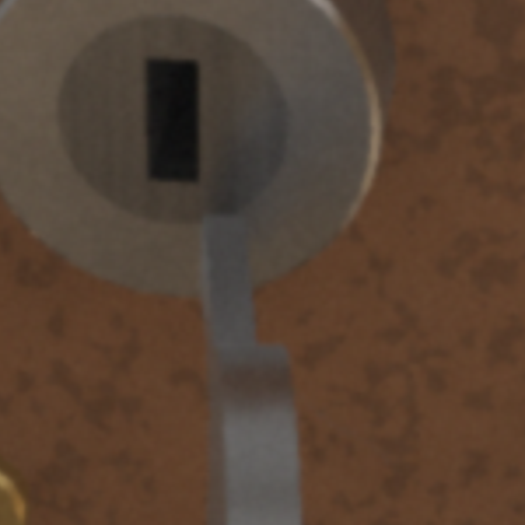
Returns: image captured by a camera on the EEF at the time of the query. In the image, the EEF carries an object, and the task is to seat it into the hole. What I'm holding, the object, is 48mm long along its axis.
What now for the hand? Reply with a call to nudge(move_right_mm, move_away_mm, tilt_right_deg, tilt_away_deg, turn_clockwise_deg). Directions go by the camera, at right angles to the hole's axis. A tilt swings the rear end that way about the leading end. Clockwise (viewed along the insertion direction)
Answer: nudge(-4.5, -5.6, -9, 4, -1)
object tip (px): [221, 244]
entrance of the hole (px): [172, 120]
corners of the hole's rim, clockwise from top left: [144, 56], [198, 59], [200, 183], [147, 180]
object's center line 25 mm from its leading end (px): [241, 487]
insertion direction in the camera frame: [0.17, -0.40, 0.90]
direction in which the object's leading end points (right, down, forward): [0.00, -0.39, 0.92]
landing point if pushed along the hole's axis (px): [224, 231]
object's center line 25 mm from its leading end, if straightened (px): [148, 494]
